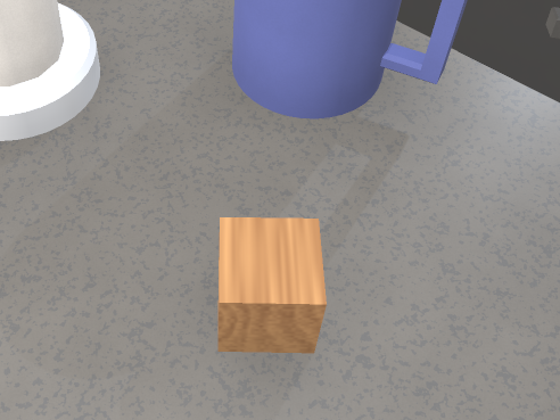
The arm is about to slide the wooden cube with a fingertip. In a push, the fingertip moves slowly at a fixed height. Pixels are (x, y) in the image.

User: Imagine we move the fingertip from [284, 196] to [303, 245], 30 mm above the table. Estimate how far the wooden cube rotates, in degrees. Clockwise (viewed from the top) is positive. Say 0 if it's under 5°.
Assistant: 21
